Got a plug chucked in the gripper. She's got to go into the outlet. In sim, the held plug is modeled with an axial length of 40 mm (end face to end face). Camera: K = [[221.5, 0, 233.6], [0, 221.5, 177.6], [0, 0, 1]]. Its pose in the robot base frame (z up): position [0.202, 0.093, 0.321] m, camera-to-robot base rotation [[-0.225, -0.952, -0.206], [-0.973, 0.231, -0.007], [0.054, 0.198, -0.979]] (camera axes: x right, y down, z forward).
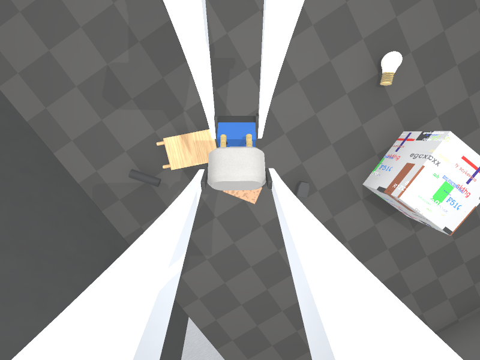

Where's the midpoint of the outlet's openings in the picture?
(236, 143)

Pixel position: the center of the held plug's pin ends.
(236, 135)

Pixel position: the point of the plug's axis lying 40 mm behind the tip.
(236, 185)

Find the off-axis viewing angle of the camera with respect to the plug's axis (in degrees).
56.2 degrees

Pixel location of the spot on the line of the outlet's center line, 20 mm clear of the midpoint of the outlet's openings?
(236, 165)

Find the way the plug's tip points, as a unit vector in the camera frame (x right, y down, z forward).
[0.00, -0.92, 0.39]

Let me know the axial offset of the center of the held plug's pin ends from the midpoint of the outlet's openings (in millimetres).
1 mm

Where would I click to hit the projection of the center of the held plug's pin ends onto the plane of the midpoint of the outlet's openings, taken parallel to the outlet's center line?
(236, 133)

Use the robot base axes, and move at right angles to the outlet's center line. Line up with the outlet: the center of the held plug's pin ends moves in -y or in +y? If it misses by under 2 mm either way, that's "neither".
neither

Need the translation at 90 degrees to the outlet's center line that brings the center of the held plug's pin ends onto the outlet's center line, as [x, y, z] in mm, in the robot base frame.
[-7.4, 0.8, -10.4]

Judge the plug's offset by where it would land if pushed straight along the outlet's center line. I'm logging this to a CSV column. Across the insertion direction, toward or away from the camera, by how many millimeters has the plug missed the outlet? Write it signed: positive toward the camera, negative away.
13

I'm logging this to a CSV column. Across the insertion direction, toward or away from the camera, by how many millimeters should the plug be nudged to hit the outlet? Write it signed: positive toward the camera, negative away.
-13

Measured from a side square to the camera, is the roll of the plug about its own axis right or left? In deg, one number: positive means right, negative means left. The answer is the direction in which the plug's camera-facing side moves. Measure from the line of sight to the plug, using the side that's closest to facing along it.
-0.8

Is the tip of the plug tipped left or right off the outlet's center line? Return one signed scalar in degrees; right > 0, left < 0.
-1.2

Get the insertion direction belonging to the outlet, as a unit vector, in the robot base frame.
[0.78, -0.23, -0.58]

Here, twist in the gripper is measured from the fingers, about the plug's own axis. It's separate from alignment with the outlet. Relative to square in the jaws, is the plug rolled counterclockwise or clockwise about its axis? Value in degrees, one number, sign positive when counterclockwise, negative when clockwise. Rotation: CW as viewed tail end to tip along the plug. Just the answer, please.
0.0
